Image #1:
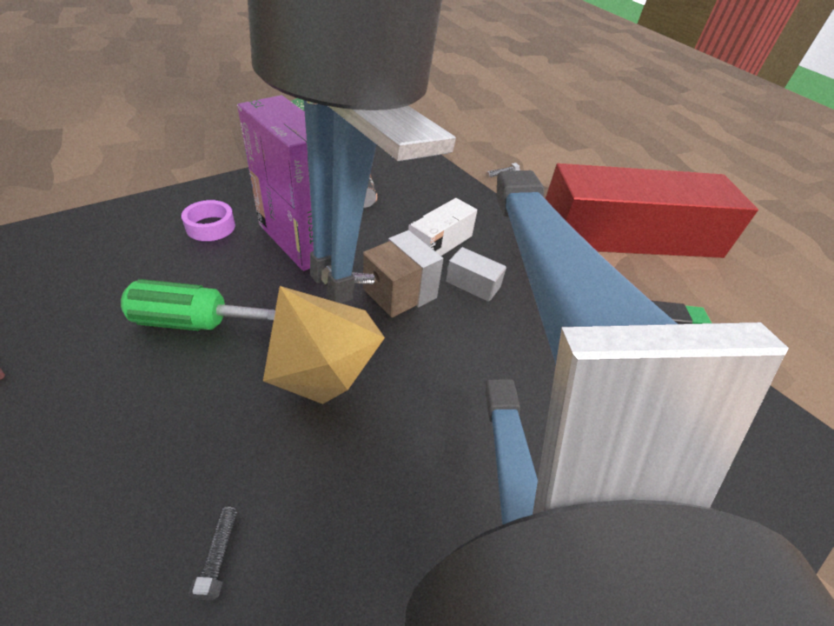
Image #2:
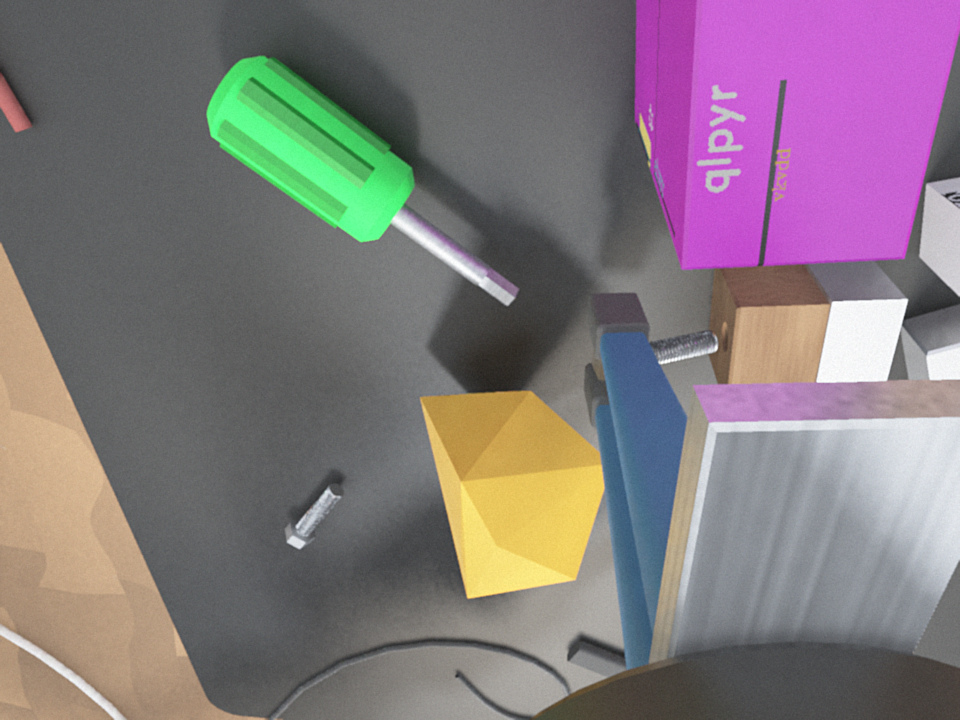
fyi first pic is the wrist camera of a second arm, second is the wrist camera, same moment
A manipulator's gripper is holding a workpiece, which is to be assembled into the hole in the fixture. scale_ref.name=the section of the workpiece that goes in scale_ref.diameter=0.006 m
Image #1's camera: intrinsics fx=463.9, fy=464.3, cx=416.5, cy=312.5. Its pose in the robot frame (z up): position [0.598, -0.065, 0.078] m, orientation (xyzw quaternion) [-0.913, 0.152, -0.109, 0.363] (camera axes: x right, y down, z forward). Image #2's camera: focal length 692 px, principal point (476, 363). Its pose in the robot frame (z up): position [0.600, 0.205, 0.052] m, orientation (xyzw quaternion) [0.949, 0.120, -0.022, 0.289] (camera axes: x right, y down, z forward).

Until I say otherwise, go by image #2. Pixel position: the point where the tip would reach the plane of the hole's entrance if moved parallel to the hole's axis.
(725, 340)
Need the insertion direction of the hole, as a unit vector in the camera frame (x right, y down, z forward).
[0.99, -0.02, -0.15]
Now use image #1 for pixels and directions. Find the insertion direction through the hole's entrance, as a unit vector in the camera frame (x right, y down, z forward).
[0.77, -0.40, 0.49]
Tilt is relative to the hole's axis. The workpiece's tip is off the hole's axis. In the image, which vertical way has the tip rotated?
Down
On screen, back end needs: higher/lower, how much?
Lower, 22°
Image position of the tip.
(371, 279)
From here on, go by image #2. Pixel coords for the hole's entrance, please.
(724, 337)
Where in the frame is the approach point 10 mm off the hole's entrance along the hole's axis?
(683, 338)
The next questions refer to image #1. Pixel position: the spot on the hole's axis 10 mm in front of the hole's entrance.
(361, 283)
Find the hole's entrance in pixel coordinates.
(375, 276)
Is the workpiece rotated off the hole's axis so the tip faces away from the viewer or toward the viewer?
away
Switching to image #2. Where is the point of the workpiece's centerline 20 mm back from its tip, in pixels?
(641, 355)
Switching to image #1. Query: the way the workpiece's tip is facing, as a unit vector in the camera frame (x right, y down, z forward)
[0.71, 0.01, 0.70]
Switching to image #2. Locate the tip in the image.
(711, 341)
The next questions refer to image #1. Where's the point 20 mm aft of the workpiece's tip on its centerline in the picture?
(343, 276)
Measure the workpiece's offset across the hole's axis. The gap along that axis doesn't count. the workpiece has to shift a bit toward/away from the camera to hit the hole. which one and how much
away, 1 mm
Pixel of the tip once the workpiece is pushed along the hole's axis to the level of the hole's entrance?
(376, 276)
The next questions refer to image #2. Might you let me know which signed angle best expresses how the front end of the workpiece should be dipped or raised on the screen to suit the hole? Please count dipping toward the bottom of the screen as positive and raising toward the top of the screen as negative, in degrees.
+8°
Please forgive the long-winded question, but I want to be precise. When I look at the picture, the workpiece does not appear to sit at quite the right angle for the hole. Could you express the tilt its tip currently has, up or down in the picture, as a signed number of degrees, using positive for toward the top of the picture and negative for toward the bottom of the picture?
+8°
